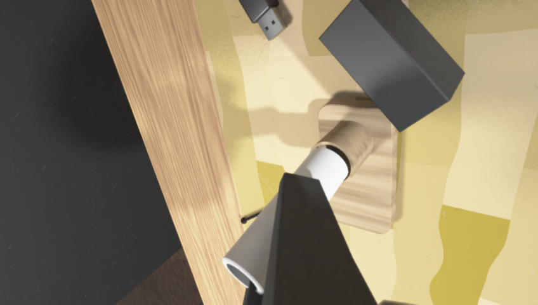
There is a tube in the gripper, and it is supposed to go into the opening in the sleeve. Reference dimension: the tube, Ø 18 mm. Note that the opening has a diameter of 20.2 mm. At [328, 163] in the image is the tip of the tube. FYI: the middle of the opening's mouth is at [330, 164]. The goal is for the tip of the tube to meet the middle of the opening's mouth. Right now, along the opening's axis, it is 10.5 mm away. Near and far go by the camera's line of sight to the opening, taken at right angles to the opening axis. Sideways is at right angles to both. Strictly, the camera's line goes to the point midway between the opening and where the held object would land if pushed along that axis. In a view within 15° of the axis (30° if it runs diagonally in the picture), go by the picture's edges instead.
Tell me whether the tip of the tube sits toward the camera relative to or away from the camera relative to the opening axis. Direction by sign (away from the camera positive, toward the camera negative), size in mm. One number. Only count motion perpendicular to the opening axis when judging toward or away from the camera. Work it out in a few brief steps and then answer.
Leading end at [328, 163], opening at [330, 164]
Gap along the axis ≈ 10.5 mm
Pushed straight in, it lands at [338, 152]
Its miss has a component of 14.0 px toward the camera
Scale that way ≈ 1.74 px/mm
Offset = 14.0 / 1.74 = 8.0 mm
So: -8.0
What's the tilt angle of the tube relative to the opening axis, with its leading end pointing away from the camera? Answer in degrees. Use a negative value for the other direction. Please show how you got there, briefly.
If it were straight, the tube would be seen about 40° from end-on
It's seen about 55° from end-on
Its back end leans 55 - 40 = 15° away from the camera, so its leading end points toward the camera
So: -15
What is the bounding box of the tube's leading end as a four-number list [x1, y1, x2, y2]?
[310, 147, 347, 179]
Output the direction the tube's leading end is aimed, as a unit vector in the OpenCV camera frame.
[0.59, -0.63, 0.50]
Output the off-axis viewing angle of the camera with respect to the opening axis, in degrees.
39°
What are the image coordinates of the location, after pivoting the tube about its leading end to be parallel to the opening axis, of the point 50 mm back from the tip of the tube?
[259, 237]
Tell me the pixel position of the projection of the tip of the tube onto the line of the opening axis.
[319, 175]
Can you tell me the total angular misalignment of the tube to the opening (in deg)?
16°
